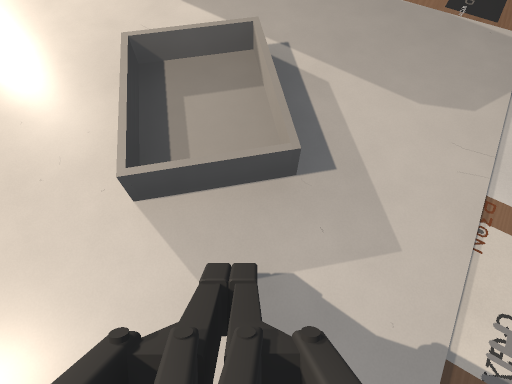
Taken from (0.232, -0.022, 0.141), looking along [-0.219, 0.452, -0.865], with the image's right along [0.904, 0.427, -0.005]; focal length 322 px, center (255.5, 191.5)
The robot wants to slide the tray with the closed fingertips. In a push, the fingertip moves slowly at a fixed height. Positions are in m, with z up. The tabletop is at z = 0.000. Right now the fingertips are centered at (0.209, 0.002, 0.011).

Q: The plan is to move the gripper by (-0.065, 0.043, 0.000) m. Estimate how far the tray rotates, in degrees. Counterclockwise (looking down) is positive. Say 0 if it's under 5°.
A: -17
